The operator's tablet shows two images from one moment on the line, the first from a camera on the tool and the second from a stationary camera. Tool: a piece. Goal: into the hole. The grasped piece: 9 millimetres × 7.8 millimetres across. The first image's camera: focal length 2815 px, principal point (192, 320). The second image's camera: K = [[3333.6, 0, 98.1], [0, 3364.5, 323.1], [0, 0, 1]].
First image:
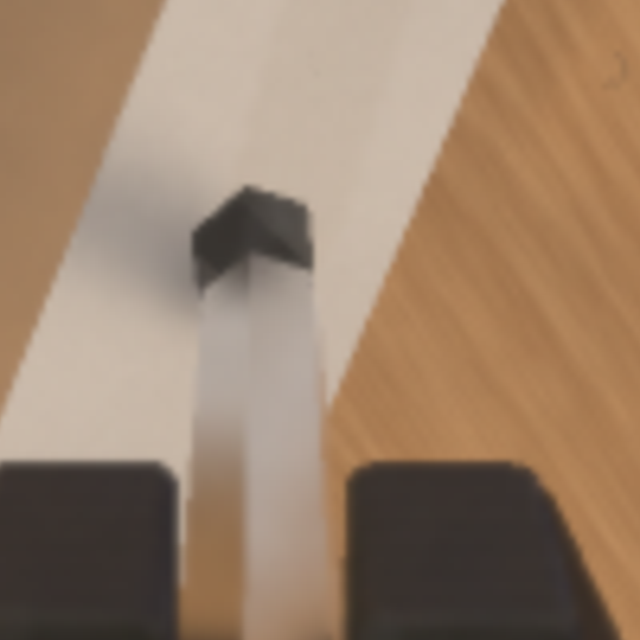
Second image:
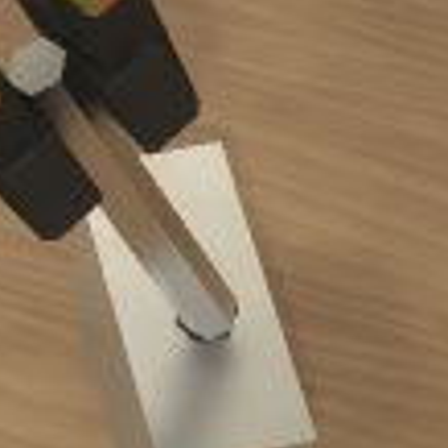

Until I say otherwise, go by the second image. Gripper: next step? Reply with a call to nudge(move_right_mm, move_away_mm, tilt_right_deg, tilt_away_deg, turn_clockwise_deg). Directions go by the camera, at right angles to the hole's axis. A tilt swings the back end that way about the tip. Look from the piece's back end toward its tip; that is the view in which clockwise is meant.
nudge(-1.0, 2.8, 19, 10, 3)
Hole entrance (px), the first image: (253, 251)
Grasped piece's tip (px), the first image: (262, 311)
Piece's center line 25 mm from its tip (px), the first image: (262, 430)
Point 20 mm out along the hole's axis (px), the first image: (361, 354)
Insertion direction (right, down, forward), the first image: [-0.33, -0.36, 0.87]
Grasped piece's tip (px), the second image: (212, 314)
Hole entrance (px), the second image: (206, 317)
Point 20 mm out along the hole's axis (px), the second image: (209, 238)
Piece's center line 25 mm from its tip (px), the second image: (159, 240)
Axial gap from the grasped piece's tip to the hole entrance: 4.6 mm
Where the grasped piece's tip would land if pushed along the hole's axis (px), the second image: (211, 331)
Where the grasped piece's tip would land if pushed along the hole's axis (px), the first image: (239, 288)
